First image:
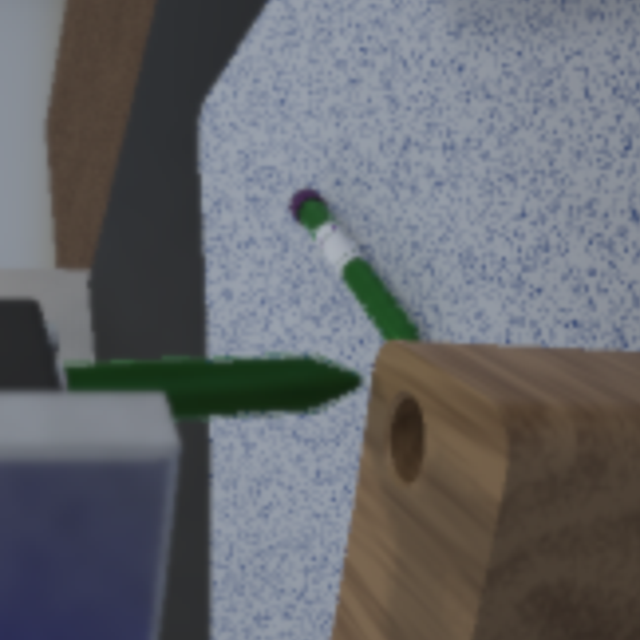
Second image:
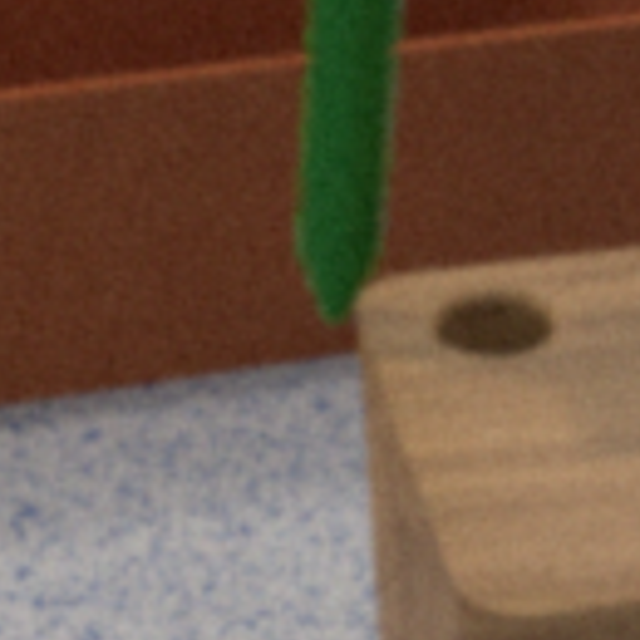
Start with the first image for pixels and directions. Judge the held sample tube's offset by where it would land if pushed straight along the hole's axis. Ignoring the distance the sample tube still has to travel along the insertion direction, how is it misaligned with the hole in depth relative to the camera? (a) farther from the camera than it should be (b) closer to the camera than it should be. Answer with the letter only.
a
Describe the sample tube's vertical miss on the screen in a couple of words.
Too far up
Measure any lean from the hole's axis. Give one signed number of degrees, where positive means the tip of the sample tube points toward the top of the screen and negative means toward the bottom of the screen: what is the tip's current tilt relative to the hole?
3.7
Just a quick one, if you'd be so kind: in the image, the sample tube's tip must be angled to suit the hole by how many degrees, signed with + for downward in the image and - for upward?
+3.7°
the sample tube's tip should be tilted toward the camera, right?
yes
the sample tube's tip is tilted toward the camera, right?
no
